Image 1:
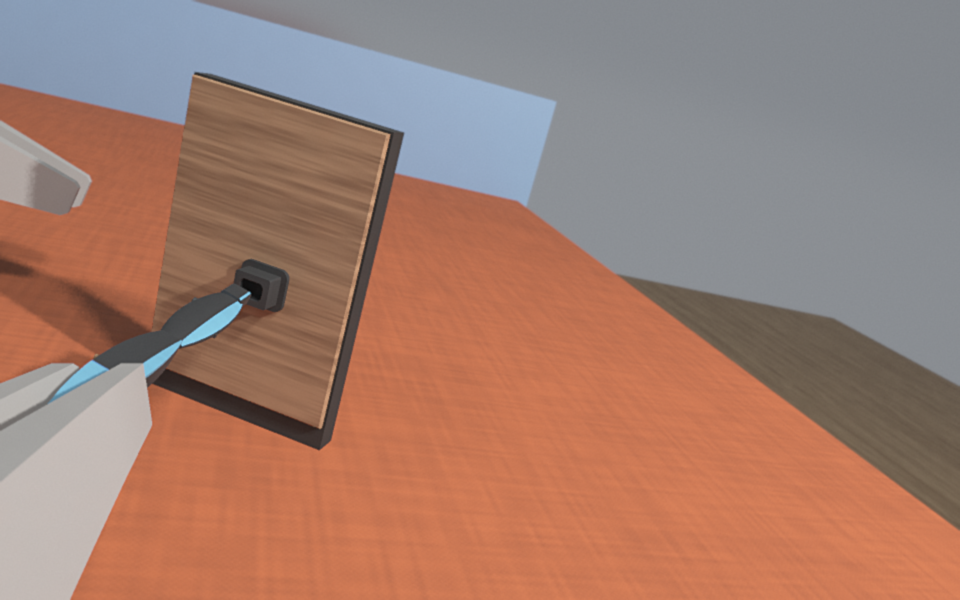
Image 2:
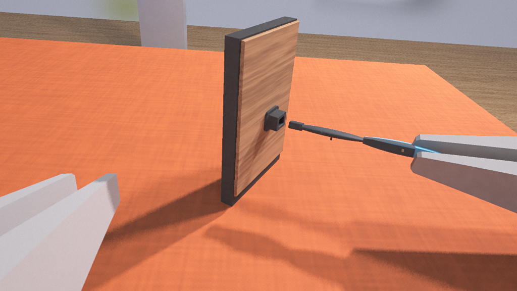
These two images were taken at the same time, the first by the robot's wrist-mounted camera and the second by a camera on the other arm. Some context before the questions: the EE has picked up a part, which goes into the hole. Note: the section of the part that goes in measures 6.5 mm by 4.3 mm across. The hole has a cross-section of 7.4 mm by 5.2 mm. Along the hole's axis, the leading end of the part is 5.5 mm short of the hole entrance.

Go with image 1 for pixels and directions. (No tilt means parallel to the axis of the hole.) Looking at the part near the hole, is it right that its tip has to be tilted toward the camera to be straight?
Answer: Yes
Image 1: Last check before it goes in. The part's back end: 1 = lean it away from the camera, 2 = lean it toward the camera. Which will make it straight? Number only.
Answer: 1
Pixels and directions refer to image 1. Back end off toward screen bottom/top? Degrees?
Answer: Toward screen bottom, 6.5°
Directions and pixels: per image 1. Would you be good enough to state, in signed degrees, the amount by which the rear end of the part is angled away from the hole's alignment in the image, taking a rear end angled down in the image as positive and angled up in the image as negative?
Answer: +6.5°
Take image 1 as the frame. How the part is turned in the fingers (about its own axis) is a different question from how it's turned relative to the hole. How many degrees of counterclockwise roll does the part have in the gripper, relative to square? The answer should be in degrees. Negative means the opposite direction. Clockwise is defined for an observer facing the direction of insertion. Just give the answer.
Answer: -31.4
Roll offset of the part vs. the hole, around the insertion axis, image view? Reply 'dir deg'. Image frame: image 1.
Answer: cw 15.9
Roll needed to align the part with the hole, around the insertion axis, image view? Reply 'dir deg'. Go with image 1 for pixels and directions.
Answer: ccw 15.9
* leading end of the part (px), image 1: (240, 293)
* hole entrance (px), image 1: (250, 289)
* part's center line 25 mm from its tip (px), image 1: (204, 317)
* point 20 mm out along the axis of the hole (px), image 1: (210, 303)
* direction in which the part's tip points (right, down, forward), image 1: [0.08, -0.26, 0.96]
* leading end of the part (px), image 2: (289, 124)
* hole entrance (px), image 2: (281, 121)
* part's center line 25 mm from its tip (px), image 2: (329, 132)
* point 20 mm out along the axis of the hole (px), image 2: (311, 131)
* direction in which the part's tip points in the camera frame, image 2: [-0.95, -0.22, 0.23]
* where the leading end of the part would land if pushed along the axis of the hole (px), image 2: (281, 121)
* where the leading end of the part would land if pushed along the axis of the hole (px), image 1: (250, 289)
